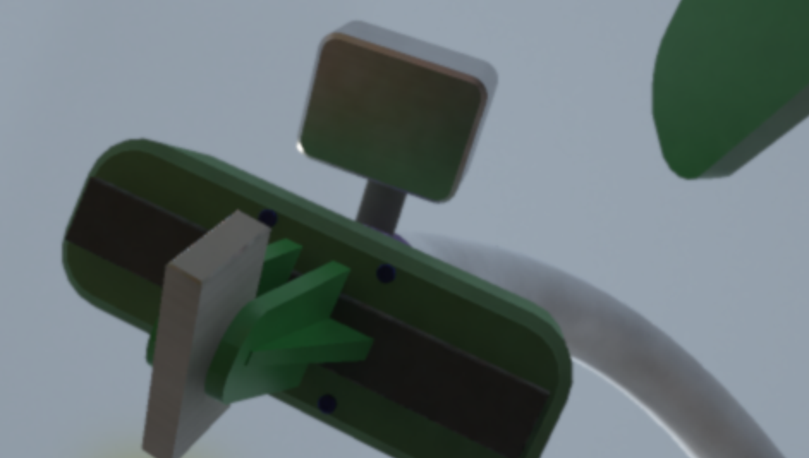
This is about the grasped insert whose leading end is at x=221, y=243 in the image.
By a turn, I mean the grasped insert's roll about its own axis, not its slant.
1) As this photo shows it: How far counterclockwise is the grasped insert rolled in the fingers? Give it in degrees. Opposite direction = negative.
-6
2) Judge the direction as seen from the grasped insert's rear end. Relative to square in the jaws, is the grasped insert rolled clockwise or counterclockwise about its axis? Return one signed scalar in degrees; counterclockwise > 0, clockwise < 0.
6
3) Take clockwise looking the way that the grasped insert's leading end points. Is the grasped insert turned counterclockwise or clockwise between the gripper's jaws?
counterclockwise
